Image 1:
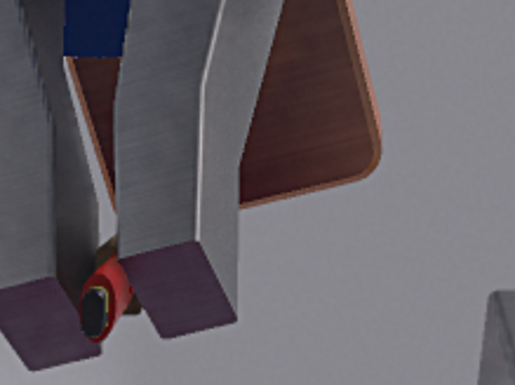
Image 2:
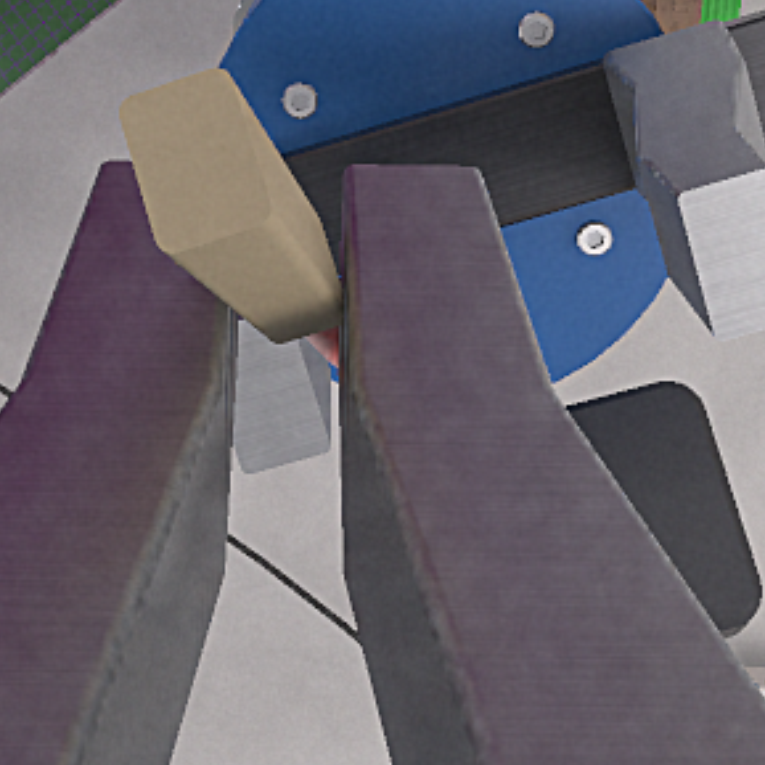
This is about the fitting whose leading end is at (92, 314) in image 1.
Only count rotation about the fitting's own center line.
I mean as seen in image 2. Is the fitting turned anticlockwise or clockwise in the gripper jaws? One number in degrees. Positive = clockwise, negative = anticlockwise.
-18
